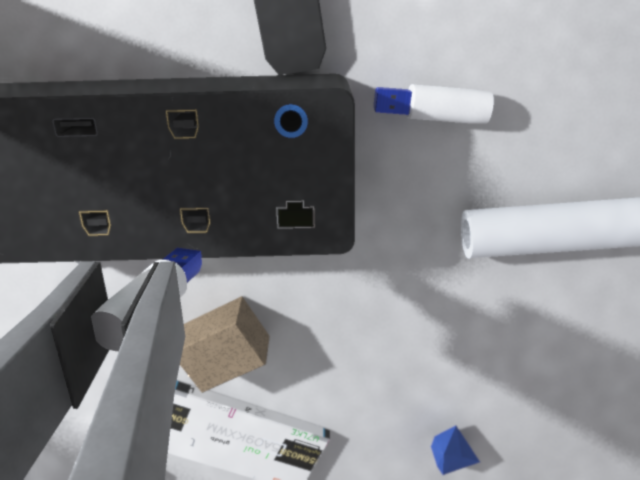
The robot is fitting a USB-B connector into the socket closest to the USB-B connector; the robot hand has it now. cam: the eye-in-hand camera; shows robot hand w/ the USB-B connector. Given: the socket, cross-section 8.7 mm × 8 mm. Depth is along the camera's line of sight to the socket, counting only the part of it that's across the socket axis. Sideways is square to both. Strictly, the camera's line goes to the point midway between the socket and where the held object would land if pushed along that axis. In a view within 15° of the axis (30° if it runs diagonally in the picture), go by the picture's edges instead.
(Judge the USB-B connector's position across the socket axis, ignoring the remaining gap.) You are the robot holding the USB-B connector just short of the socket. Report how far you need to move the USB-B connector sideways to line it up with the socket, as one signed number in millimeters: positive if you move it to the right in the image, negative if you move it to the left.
-3.8 mm
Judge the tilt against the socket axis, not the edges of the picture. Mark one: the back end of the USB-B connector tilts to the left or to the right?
left
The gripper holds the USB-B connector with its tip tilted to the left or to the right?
The tip is tilted to the right.
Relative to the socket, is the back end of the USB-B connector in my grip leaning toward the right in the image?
No
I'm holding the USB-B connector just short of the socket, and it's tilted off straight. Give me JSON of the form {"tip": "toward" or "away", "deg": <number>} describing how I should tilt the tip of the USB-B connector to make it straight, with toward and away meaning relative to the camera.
{"tip": "away", "deg": 9}
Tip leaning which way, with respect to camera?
Toward the camera.
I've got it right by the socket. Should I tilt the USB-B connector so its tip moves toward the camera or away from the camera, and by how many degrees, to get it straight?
Tip away from the camera, 9°
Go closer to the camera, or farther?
Closer.
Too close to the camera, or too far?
Too far.
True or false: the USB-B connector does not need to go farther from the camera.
True
